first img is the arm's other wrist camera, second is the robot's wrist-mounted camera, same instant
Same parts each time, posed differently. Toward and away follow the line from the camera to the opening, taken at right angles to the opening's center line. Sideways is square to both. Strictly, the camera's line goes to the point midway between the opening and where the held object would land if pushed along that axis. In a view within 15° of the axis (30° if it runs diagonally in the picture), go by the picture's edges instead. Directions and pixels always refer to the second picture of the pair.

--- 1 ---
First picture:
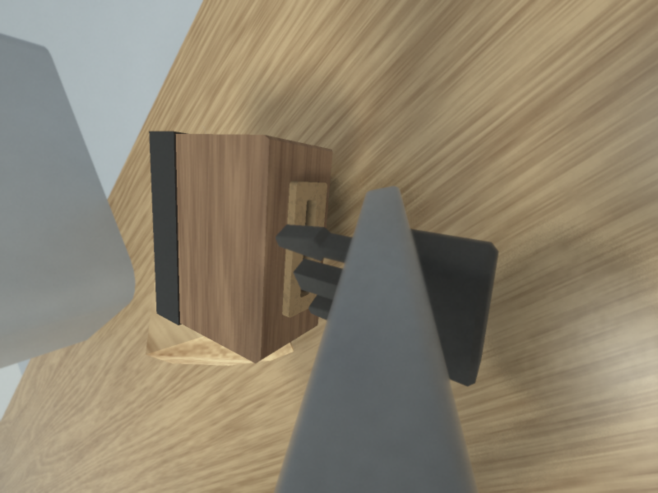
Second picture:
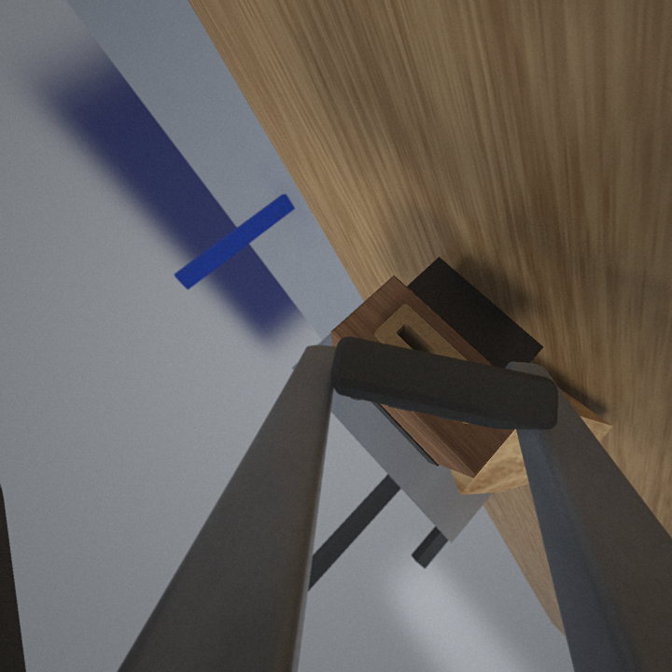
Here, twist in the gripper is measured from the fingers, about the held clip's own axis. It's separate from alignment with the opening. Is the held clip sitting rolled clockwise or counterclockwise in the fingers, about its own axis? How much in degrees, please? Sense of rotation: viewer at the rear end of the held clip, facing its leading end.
Clockwise, 7 deg

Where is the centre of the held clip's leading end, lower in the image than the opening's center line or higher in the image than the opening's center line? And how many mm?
Lower, 4.1 mm

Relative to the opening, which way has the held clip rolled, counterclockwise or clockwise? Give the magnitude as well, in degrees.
Counterclockwise, 34 deg

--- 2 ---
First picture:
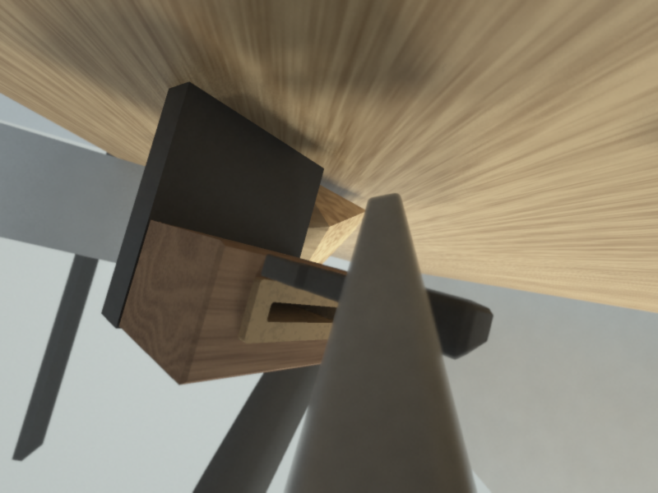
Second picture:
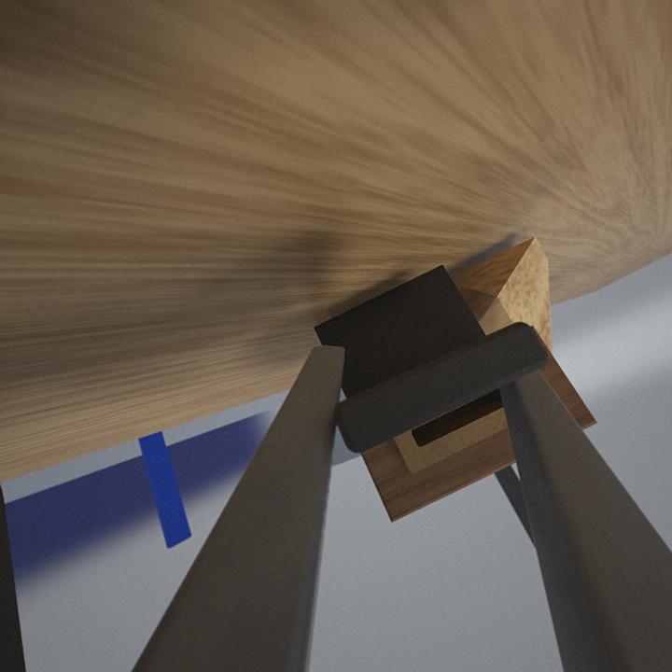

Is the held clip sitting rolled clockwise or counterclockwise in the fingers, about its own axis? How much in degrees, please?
Counterclockwise, 29 deg

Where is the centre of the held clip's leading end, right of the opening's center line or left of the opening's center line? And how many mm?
Left, 15.1 mm

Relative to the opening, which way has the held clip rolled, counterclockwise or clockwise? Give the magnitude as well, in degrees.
Clockwise, 1 deg

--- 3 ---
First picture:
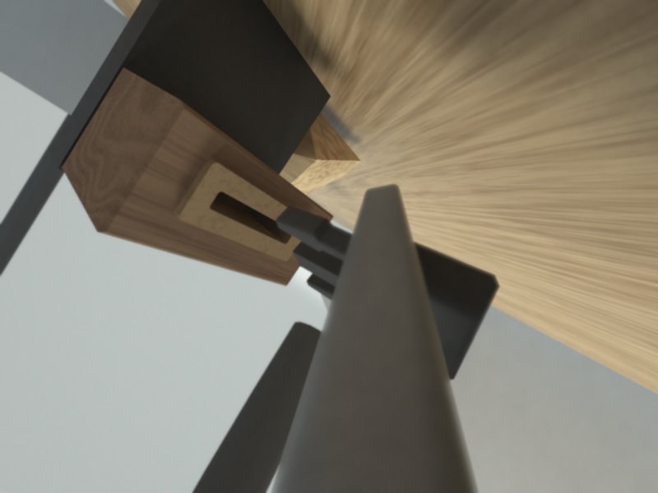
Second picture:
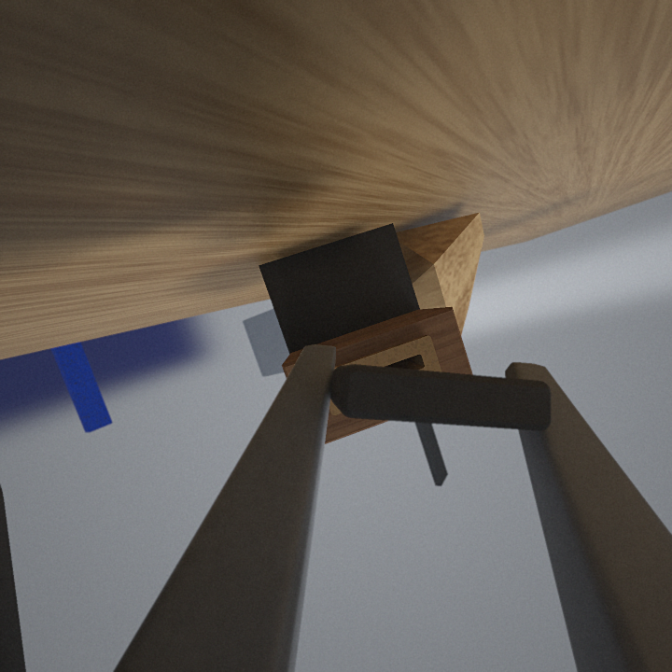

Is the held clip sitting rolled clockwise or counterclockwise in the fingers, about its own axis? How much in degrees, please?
0 deg

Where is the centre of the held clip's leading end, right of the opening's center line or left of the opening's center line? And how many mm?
Left, 2.5 mm

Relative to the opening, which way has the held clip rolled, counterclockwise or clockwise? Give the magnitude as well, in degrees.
Clockwise, 24 deg

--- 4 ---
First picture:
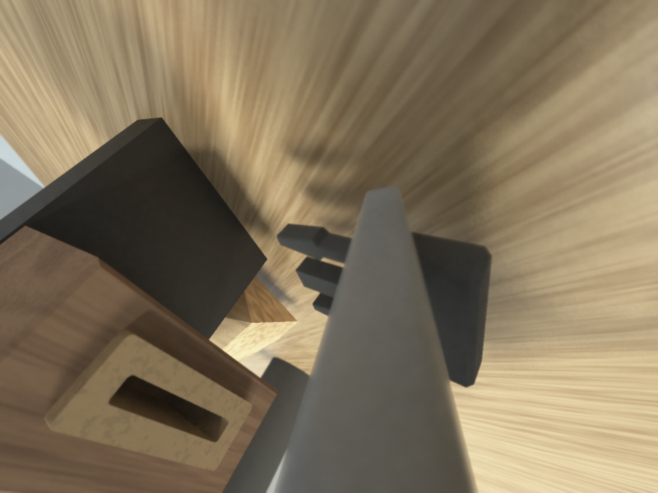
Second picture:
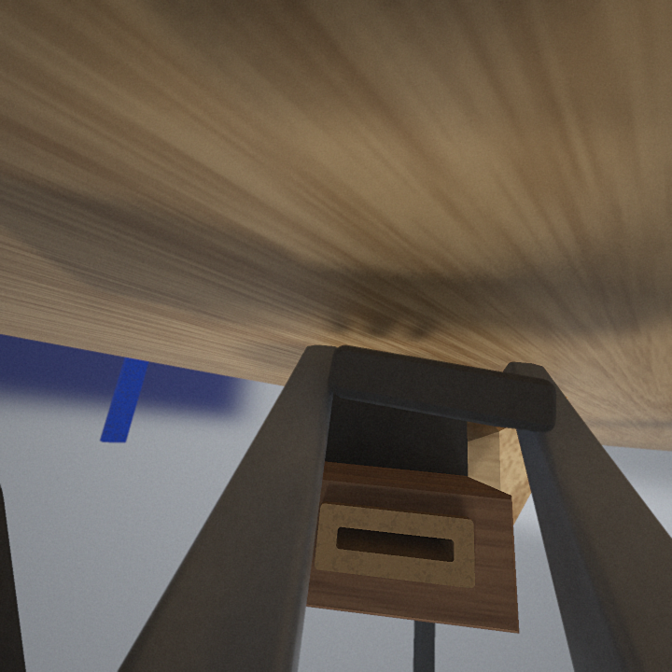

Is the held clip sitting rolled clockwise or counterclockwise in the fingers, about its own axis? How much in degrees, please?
Clockwise, 5 deg

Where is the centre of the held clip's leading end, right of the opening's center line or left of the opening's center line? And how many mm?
Right, 2.8 mm

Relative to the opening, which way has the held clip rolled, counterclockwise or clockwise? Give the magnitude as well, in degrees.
Clockwise, 5 deg

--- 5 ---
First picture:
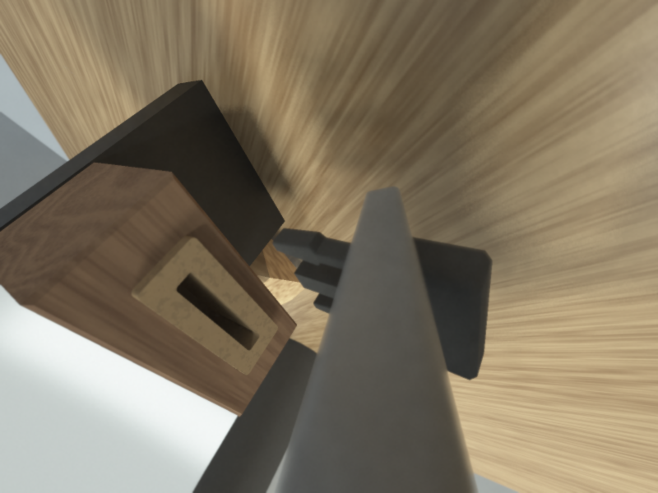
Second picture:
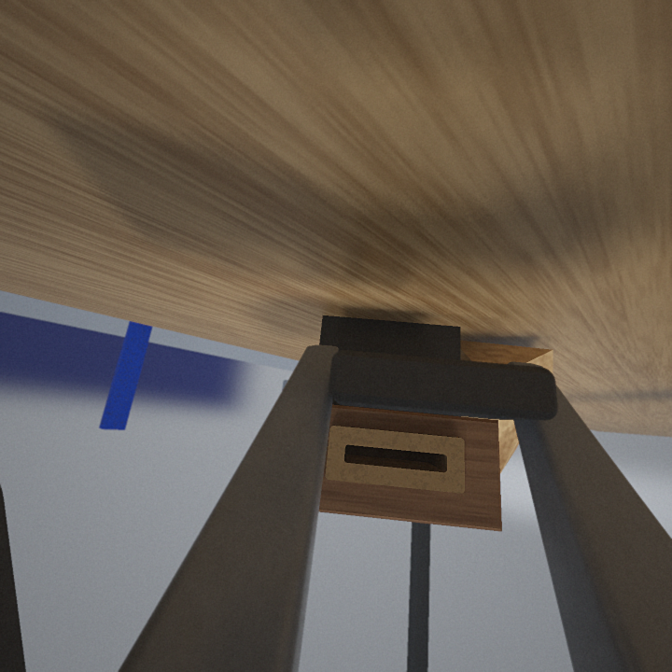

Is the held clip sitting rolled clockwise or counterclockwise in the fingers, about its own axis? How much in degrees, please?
0 deg

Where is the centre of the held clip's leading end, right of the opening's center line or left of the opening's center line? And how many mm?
Right, 0.7 mm

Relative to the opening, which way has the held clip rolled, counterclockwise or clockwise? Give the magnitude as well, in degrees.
0 deg
